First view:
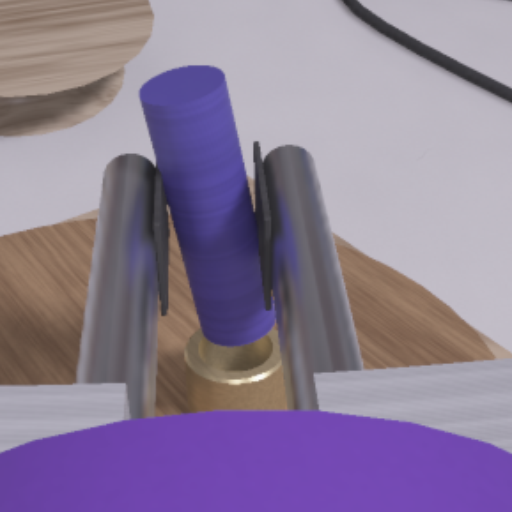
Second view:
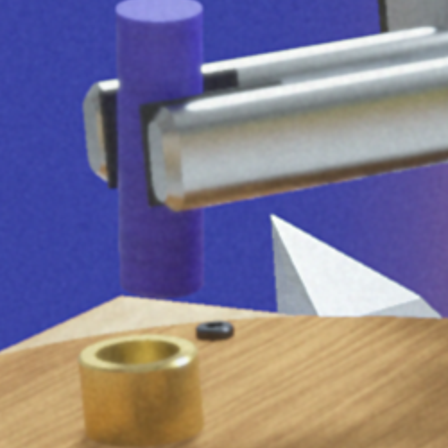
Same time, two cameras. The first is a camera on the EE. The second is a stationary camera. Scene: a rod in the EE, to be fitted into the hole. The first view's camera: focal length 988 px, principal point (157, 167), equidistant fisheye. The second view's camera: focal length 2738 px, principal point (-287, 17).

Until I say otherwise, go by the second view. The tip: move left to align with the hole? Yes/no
yes
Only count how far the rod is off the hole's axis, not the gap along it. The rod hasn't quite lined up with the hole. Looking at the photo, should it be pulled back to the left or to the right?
It should be pulled back to the left.
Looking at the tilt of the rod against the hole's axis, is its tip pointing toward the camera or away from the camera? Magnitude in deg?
away, 8 degrees
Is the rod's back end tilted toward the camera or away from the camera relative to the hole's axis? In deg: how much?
toward, 8 degrees
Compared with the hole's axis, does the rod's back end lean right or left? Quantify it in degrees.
right, 4 degrees
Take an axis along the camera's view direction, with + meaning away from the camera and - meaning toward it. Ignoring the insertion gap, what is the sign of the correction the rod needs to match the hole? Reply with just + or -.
-
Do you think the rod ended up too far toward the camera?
No
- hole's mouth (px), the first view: (235, 347)
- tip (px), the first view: (238, 321)
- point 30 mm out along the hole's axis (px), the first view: (228, 157)
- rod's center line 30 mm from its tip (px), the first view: (190, 121)
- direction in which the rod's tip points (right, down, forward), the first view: [0.23, 0.85, 0.48]
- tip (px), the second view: (161, 282)
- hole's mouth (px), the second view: (137, 351)
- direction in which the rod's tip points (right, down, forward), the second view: [0.06, 0.95, 0.30]
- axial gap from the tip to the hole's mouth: 8 mm
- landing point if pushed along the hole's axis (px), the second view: (167, 344)
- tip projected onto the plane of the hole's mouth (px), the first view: (240, 366)
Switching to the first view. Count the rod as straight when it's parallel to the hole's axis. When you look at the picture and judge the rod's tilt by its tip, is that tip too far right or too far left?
The tip is too far right.
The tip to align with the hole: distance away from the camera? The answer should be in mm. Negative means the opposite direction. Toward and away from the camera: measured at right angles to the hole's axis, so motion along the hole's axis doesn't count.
4
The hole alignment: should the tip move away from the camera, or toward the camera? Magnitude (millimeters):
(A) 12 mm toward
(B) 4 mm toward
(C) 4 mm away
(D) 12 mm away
C
